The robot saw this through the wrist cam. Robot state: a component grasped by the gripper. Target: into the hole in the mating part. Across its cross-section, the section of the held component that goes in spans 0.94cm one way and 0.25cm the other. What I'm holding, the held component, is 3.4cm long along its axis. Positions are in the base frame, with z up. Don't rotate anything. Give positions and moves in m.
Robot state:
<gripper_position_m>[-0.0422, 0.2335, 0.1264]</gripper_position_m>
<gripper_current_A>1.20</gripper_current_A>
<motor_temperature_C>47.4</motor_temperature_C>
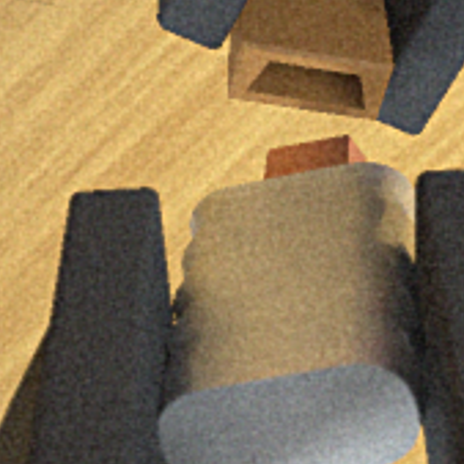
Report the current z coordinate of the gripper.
0.1264
